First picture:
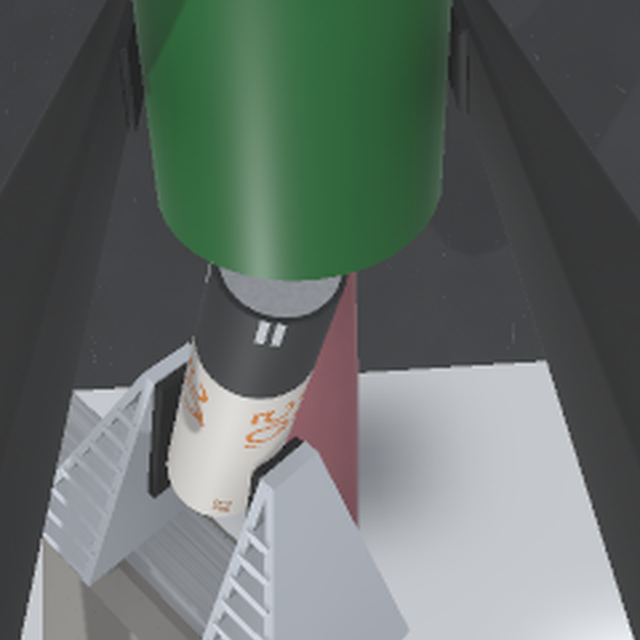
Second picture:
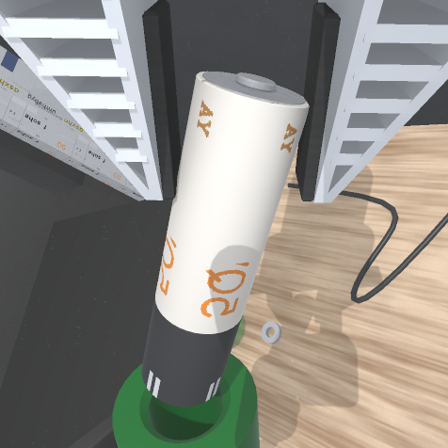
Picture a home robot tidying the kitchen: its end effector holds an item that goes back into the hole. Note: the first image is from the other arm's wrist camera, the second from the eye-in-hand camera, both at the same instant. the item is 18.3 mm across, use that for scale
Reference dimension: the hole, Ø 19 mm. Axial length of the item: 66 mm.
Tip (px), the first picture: (281,260)
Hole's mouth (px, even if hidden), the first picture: (299,178)
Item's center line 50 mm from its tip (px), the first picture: (231,425)
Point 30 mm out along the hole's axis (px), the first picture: (305,339)
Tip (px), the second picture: (182,371)
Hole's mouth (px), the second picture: (185,398)
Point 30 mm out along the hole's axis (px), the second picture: (168,307)
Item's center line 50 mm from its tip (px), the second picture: (232,173)
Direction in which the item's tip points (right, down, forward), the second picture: [-0.23, 0.86, 0.45]
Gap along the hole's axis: 13 mm
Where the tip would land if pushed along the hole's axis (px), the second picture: (188,408)
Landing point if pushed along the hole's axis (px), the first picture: (277,185)
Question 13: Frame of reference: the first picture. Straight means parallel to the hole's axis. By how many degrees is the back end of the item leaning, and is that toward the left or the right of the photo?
11°, toward the left.
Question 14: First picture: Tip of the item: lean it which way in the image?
Left
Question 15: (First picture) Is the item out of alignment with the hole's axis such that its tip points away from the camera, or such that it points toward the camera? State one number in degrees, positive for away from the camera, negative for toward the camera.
-13
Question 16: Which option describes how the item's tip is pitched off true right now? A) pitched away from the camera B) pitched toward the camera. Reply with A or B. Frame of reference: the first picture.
B
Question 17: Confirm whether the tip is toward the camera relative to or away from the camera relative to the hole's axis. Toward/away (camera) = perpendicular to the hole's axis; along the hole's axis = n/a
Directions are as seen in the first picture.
Toward
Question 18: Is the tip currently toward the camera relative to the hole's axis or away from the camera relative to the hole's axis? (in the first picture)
Toward
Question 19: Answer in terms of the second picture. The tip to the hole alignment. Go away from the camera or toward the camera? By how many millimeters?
Away, 3 mm
